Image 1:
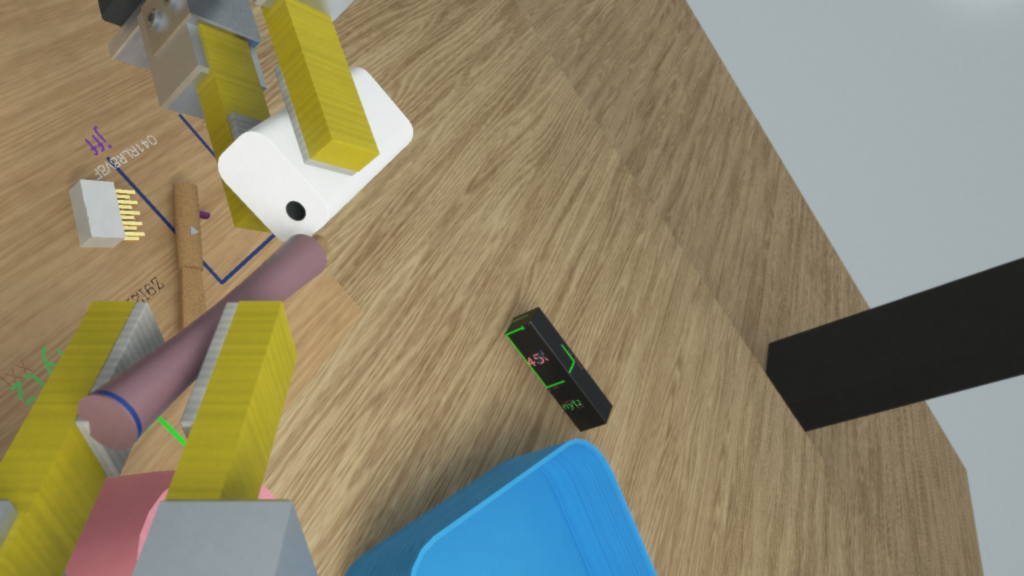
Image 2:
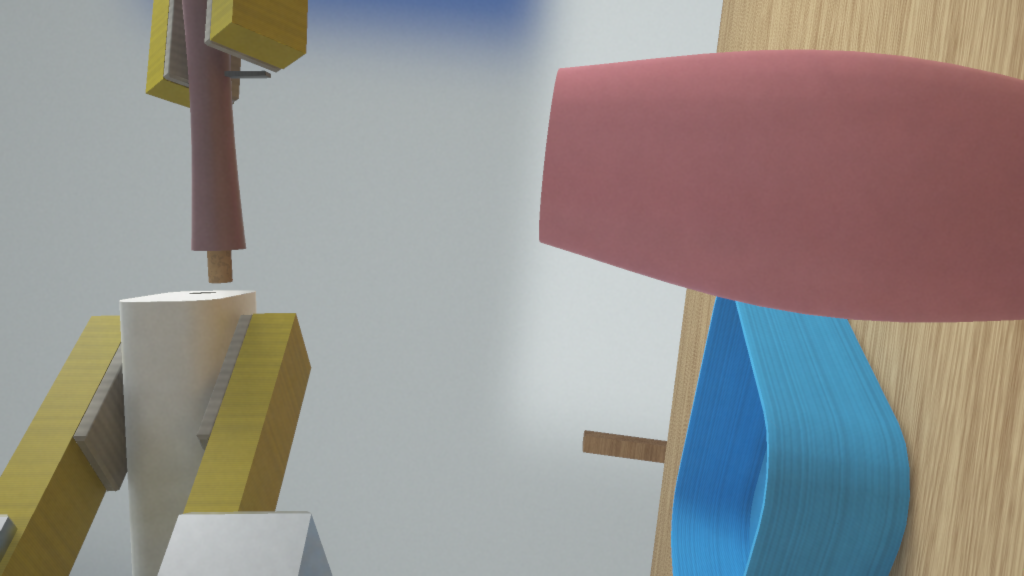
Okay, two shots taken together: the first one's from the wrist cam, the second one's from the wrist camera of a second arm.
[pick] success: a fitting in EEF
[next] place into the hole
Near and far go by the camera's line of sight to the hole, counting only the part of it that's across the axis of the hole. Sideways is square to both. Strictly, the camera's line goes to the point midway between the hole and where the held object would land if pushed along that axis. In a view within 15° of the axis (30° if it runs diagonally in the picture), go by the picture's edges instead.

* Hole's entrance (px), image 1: [295, 211]
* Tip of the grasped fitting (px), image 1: [319, 243]
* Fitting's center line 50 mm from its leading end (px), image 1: [174, 365]
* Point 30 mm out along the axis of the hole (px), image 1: [220, 276]
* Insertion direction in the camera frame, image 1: [0.23, -0.48, 0.84]
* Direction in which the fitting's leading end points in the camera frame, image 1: [0.27, -0.45, 0.85]
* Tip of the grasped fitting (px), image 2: [220, 282]
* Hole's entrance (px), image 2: [202, 292]
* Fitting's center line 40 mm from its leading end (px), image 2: [209, 66]
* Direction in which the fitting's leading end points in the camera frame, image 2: [0.01, 0.99, 0.11]
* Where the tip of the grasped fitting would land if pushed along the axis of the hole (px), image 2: [221, 289]
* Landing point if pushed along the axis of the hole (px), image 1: [322, 240]

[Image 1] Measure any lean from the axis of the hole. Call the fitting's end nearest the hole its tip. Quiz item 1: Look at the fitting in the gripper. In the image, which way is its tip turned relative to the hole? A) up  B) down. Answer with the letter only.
B

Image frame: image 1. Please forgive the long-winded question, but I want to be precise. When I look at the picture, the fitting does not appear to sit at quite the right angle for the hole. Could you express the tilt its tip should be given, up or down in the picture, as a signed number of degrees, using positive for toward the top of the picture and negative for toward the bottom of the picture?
+3°

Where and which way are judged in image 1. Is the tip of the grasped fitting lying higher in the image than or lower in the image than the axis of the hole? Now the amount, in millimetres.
Lower, 8.5 mm

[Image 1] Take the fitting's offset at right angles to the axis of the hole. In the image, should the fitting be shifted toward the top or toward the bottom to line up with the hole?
Toward the top

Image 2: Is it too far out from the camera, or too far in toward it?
Too far out from the camera, 7.8 mm.

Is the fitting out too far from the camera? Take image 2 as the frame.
Yes
